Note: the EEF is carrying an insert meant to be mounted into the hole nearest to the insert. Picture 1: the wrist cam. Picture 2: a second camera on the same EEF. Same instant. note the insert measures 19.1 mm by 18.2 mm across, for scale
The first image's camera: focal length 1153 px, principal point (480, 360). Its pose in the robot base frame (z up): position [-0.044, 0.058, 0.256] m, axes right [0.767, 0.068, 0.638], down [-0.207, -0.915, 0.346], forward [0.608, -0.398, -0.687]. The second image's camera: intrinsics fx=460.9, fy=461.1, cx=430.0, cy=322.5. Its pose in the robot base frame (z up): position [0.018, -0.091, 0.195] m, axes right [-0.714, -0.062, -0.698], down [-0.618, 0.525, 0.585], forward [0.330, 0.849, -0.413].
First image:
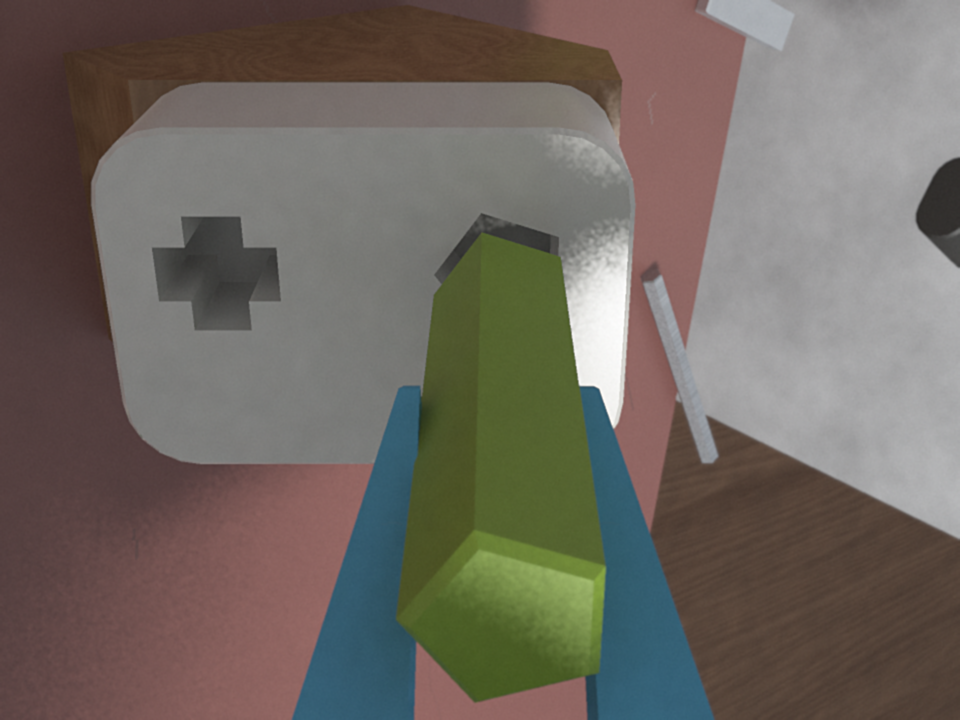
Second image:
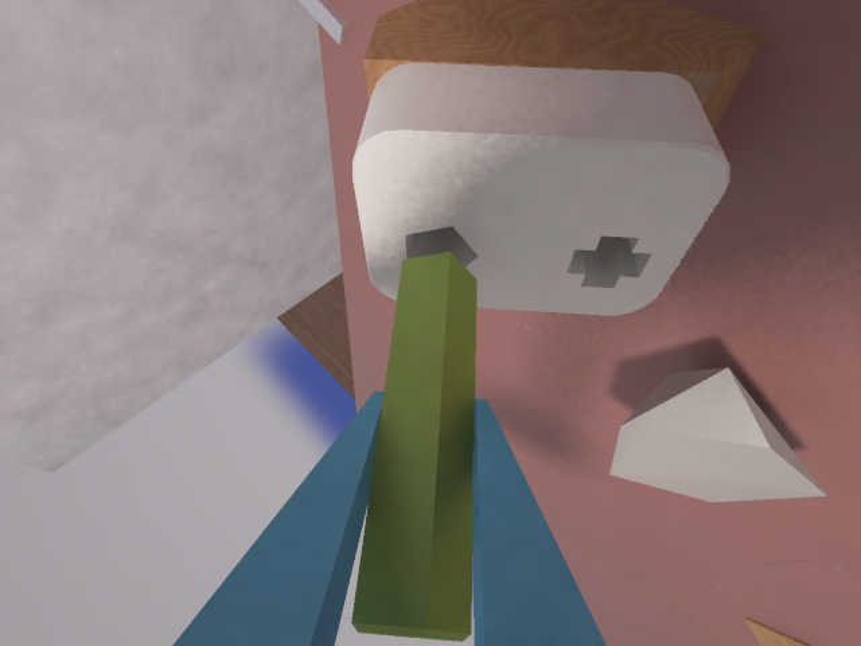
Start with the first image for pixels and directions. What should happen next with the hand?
It's lined up and straight, so slide it straight in.
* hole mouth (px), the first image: (502, 274)
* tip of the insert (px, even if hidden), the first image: (503, 292)
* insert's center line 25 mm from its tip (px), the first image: (504, 369)
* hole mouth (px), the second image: (438, 254)
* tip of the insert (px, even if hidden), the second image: (436, 274)
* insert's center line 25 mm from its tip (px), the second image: (429, 361)
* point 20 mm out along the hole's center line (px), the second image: (432, 316)
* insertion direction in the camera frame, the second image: [0.08, -0.81, 0.58]
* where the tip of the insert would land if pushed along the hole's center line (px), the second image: (438, 254)
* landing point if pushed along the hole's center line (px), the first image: (502, 274)
